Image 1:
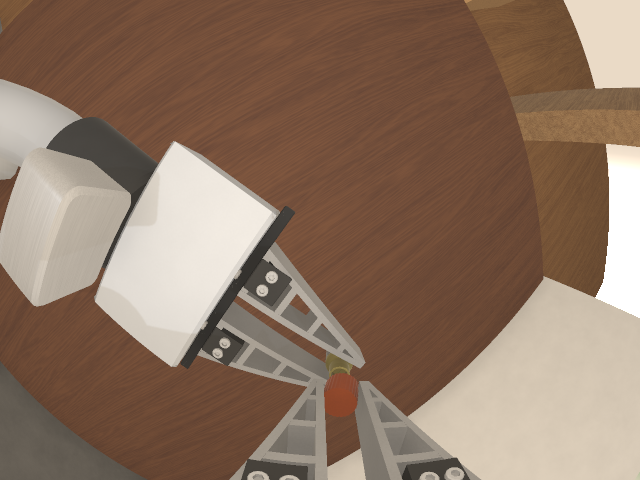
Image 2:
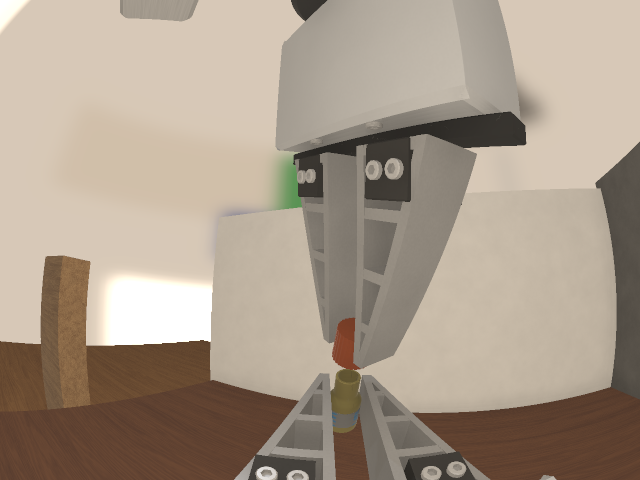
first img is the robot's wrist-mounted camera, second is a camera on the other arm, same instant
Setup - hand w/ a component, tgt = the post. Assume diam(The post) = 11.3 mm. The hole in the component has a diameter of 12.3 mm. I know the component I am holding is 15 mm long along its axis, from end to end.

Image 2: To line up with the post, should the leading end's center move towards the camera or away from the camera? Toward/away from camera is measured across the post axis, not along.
Towards
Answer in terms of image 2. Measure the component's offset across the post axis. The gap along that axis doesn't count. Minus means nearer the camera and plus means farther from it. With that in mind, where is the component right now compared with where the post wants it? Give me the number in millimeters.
+1.9 mm
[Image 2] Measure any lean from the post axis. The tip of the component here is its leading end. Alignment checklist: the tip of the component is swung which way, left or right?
left
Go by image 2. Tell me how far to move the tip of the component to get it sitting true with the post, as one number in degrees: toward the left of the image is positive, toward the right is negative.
-4°
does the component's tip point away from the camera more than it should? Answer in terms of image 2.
yes
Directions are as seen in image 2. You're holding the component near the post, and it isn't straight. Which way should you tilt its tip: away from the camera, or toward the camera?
toward
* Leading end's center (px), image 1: (342, 387)
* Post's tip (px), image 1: (339, 375)
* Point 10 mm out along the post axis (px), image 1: (339, 385)
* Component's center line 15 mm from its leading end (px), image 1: (338, 402)
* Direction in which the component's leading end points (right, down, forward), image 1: [0.19, 0.00, 0.98]
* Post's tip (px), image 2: (348, 376)
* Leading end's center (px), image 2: (351, 356)
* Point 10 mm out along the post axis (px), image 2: (351, 358)
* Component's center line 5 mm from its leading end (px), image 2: (353, 347)
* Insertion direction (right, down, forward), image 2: [-0.06, 0.98, 0.20]
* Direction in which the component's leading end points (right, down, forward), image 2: [-0.11, 0.94, 0.31]
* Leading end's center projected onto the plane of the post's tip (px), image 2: (348, 373)
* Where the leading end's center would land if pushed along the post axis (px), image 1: (341, 377)
